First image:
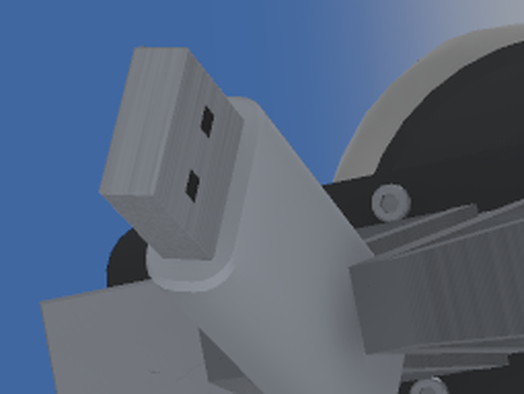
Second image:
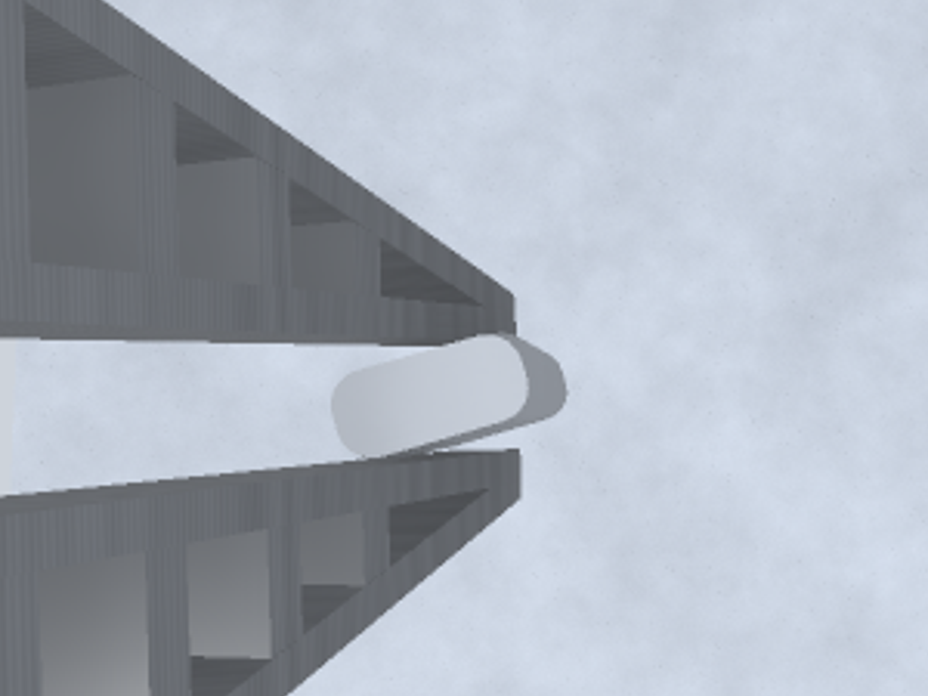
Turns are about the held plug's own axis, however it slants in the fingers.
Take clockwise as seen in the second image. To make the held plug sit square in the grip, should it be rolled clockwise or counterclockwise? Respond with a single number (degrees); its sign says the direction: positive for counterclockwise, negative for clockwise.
-14

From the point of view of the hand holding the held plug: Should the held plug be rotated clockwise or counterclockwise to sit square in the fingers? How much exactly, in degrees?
Clockwise, 14°

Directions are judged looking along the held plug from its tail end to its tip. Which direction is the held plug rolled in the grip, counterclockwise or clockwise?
Counterclockwise

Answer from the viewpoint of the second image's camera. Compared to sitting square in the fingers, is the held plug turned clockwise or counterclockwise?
Counterclockwise

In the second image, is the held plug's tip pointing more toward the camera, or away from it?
Away
